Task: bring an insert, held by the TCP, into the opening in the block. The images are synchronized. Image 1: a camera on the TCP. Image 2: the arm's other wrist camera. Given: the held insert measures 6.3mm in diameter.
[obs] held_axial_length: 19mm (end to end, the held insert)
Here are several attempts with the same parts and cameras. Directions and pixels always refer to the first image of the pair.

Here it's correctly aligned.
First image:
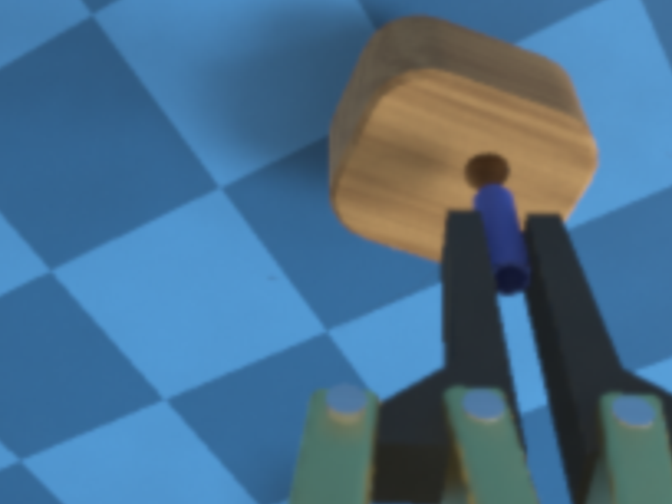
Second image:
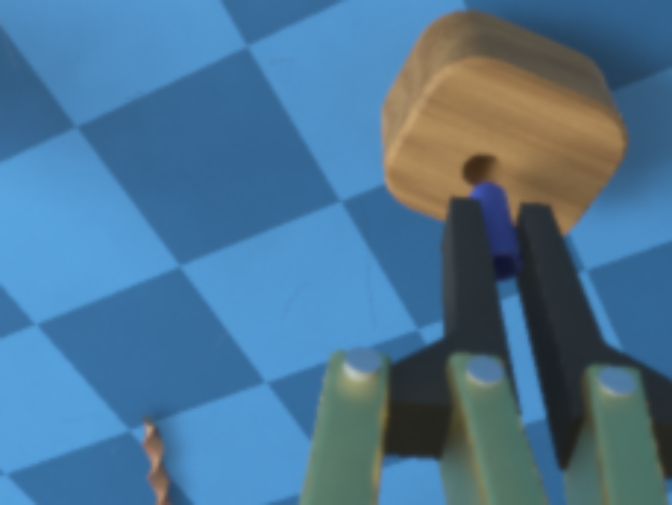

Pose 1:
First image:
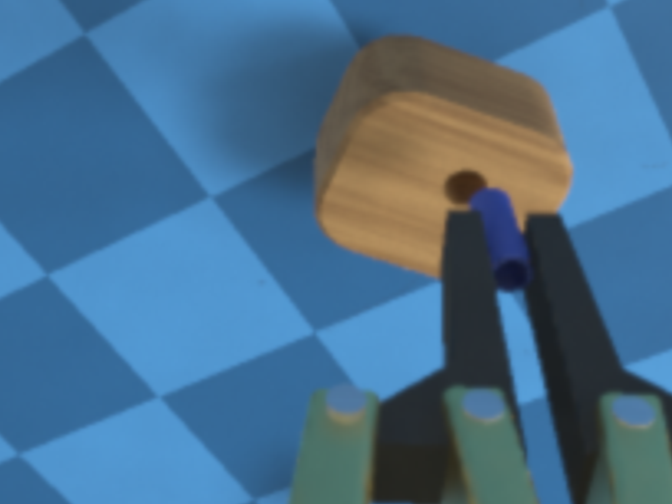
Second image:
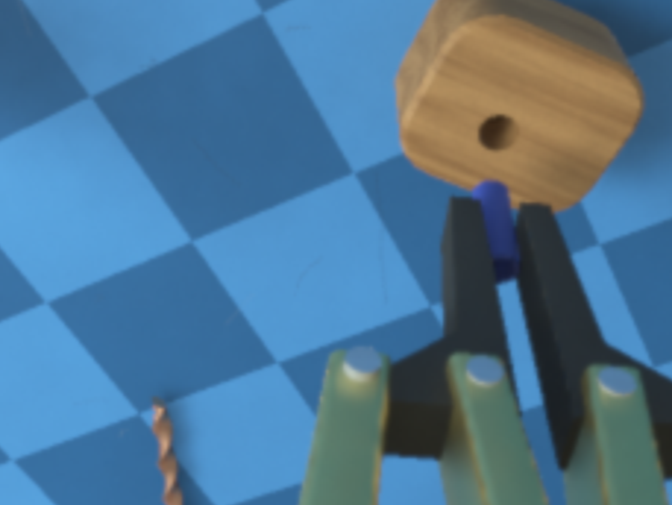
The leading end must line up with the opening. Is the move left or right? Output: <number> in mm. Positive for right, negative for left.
-3.3
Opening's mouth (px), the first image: (465, 188)

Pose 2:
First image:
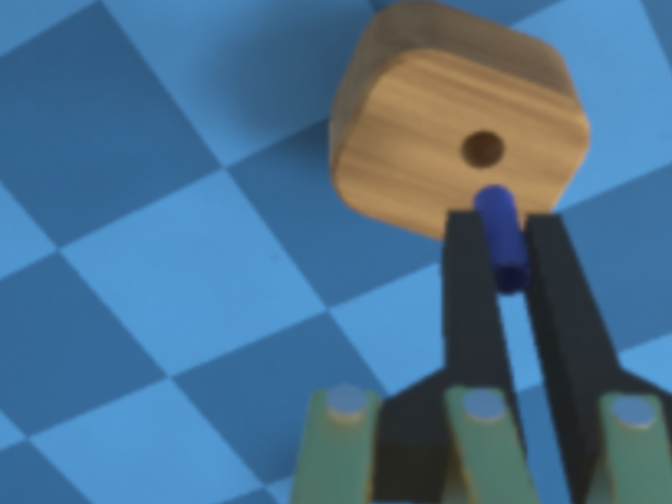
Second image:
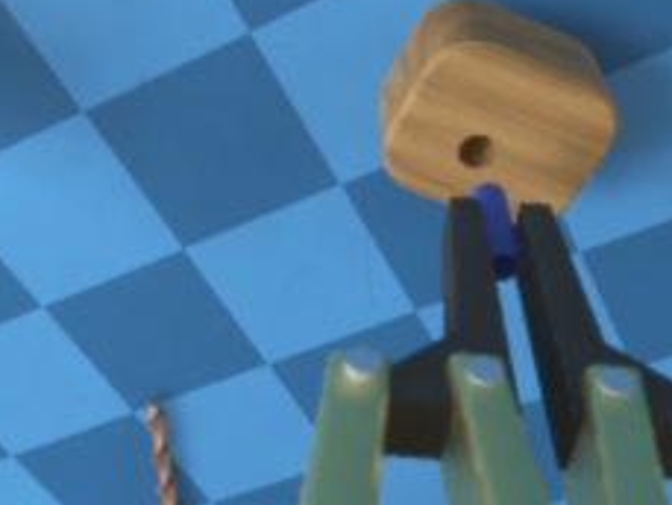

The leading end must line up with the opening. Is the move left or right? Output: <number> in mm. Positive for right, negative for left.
0.0
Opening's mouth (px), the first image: (482, 150)

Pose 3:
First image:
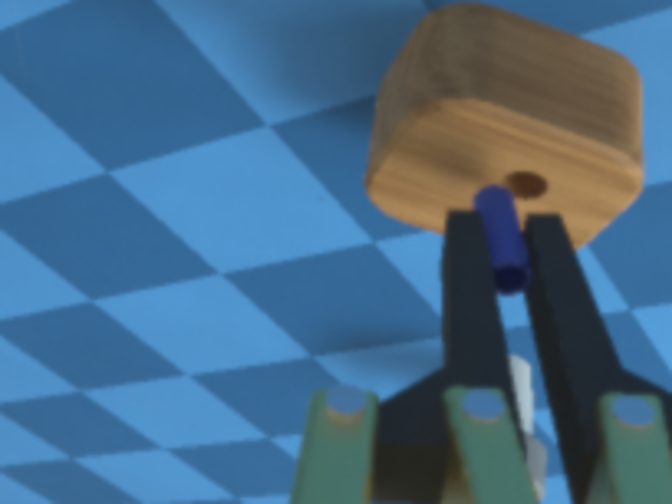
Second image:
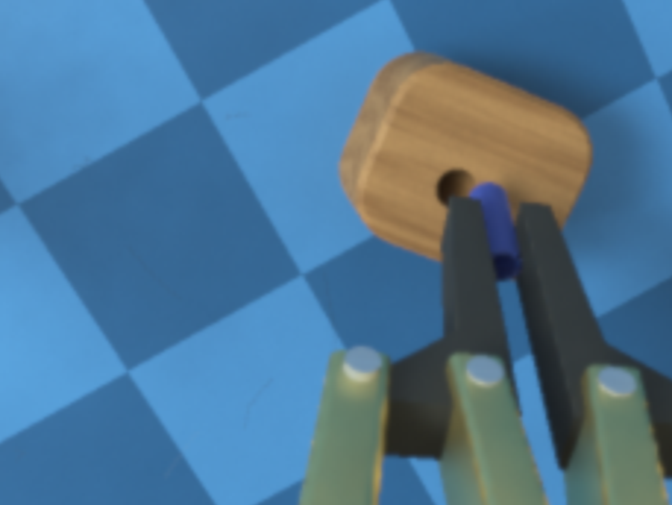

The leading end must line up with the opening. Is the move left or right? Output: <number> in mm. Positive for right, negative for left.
4.5
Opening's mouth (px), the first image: (523, 185)

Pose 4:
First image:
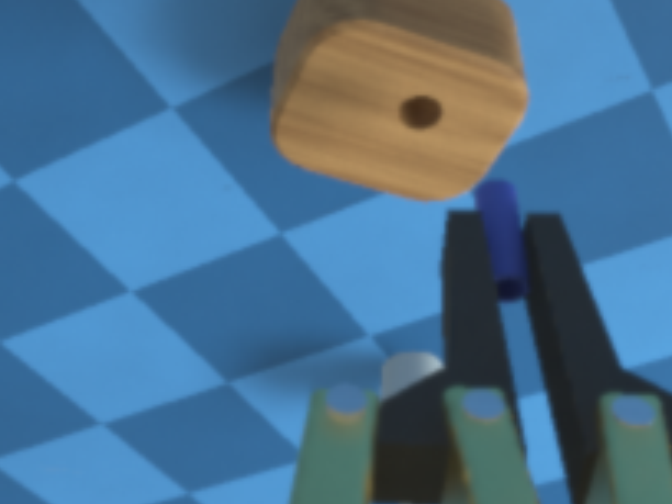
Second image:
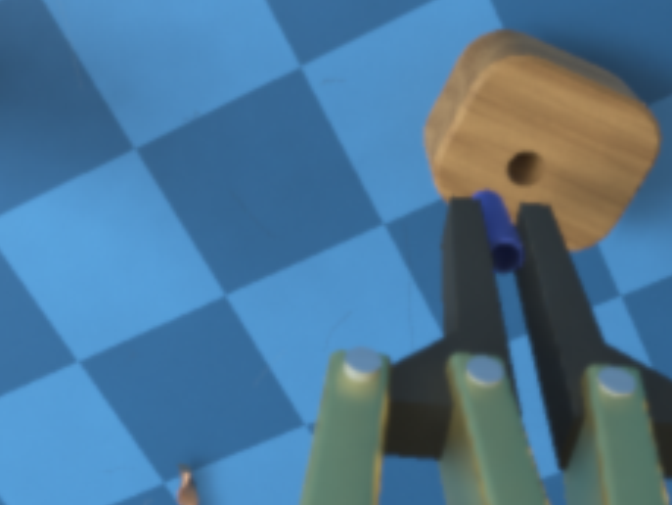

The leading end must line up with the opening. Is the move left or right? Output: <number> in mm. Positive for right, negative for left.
-10.4
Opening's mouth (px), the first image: (420, 112)
